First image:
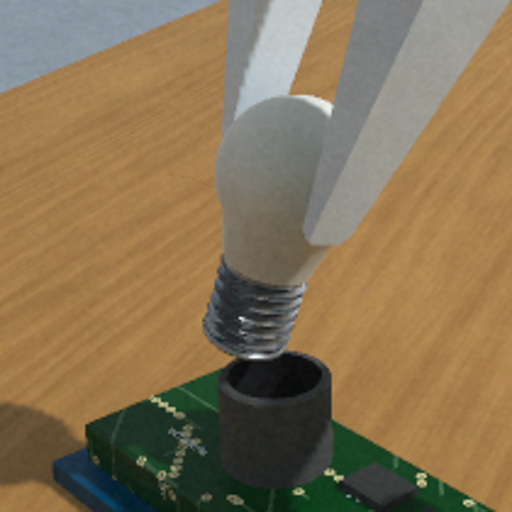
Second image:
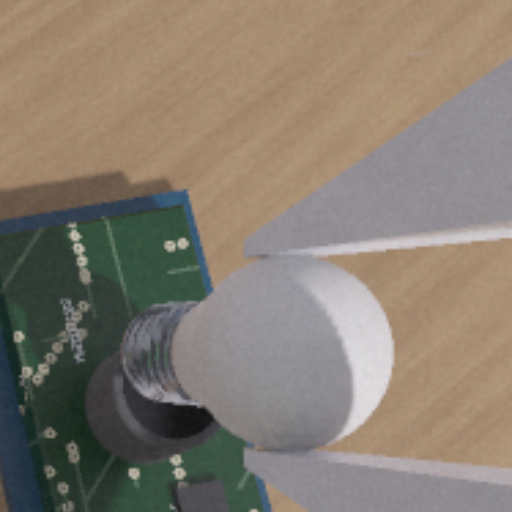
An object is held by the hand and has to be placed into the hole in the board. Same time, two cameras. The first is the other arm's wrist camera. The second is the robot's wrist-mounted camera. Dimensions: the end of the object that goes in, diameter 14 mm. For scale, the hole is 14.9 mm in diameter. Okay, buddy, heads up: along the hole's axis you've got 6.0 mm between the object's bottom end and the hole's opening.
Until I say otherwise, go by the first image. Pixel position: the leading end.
[244, 337]
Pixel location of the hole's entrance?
[274, 375]
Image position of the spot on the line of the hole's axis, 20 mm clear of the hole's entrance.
[271, 258]
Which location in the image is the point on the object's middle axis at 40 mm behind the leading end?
[315, 105]
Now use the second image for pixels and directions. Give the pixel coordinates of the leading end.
[162, 353]
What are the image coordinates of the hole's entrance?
[173, 387]
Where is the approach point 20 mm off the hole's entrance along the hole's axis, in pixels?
[223, 357]
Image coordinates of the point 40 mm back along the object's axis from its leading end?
[350, 353]
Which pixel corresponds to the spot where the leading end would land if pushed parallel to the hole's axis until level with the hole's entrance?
[149, 362]
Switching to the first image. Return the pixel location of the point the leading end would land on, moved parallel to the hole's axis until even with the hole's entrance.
[245, 371]
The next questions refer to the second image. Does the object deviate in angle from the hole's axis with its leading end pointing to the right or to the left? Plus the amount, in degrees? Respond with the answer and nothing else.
Left, 13°
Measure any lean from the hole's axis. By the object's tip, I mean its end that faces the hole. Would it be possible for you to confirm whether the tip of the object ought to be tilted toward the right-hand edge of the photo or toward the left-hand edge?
It ought to be tilted toward the right-hand edge.
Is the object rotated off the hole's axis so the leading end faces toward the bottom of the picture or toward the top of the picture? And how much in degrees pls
Up, 12°
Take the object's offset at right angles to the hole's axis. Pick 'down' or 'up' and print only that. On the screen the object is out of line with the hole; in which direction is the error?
up
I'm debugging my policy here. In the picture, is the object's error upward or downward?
Upward
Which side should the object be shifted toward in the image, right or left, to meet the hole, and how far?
Right, 3.4 mm
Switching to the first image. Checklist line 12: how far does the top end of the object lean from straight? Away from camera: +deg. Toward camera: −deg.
-5°
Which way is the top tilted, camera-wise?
Toward the camera.
